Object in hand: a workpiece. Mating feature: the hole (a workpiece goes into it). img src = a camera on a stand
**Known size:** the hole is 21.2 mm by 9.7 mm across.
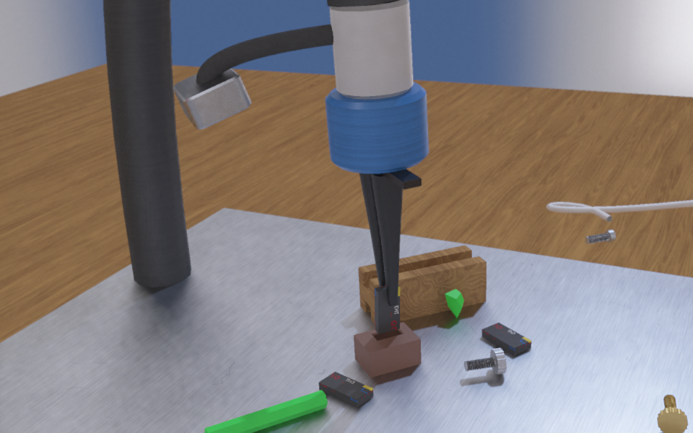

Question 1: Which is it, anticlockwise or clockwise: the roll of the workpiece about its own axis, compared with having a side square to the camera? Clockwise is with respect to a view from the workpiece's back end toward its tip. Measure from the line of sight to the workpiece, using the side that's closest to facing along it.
Anticlockwise
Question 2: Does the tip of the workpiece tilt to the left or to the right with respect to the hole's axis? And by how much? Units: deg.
2.0 degrees left
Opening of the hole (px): (387, 333)
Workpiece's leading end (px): (387, 329)
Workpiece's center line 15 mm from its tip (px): (387, 313)
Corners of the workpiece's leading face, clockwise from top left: (375, 330), (395, 325), (399, 329), (378, 334)
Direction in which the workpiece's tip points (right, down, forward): [0.03, 0.89, 0.46]
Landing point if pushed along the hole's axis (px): (387, 333)
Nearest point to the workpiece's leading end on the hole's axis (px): (387, 329)
